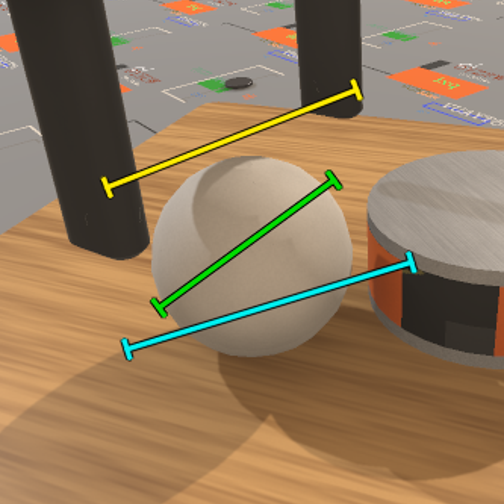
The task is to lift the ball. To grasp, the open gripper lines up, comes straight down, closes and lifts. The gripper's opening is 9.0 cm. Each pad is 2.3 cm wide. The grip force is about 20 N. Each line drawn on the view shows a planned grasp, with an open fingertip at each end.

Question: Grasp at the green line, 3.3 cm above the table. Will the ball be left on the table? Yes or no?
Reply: No
